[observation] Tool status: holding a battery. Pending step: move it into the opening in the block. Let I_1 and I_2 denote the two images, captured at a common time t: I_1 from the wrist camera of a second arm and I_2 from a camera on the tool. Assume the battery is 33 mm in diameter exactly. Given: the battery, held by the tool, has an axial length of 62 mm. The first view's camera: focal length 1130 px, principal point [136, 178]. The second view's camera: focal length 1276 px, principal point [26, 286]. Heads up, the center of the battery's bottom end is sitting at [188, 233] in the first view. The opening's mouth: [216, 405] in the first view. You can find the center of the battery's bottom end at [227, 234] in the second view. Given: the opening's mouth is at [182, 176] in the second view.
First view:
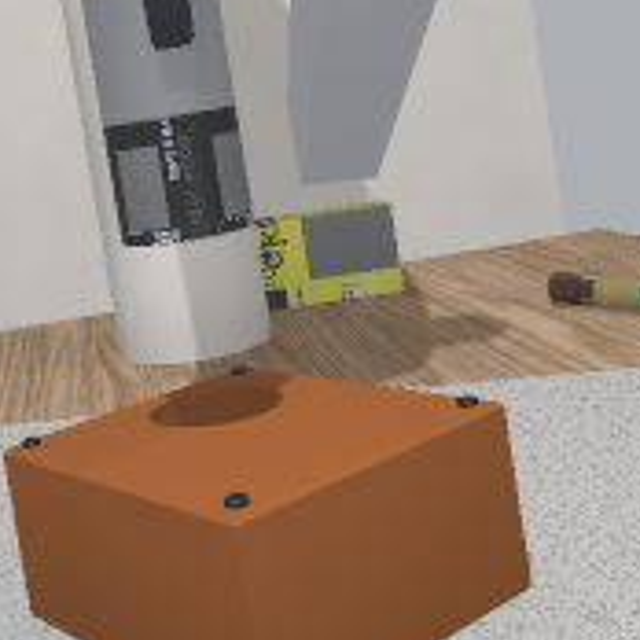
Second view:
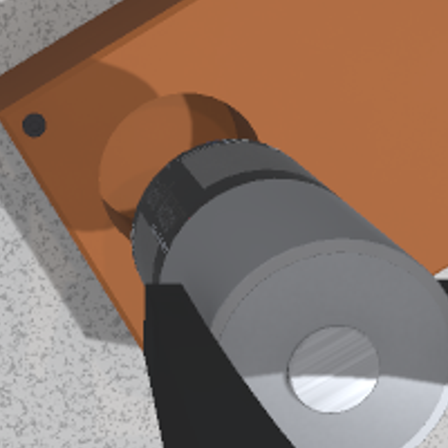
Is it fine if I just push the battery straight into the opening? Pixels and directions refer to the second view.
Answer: Yes. It's lined up and straight, so slide it straight in.
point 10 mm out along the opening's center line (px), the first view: [209, 366]
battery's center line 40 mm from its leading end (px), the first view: [161, 72]
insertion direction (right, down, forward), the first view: [0.17, 0.98, 0.05]
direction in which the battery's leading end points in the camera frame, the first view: [0.16, 0.98, 0.06]
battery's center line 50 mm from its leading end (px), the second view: [308, 336]
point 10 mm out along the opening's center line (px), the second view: [191, 188]
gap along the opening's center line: 43.4 mm
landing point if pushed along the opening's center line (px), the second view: [182, 175]
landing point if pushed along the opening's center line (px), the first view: [216, 405]
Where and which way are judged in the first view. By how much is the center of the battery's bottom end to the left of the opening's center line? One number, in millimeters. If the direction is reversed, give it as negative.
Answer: -0.1
